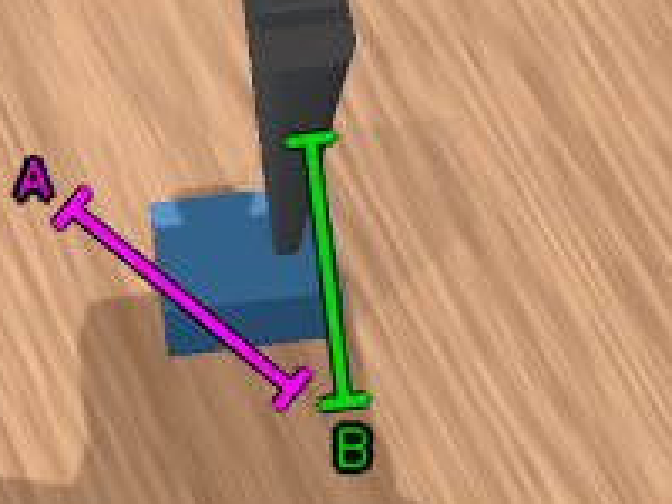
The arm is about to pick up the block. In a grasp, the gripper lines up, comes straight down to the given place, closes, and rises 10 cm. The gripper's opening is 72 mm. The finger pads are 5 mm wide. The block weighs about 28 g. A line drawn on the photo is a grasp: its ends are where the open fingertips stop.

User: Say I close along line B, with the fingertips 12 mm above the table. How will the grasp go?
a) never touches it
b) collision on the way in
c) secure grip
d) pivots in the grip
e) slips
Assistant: c
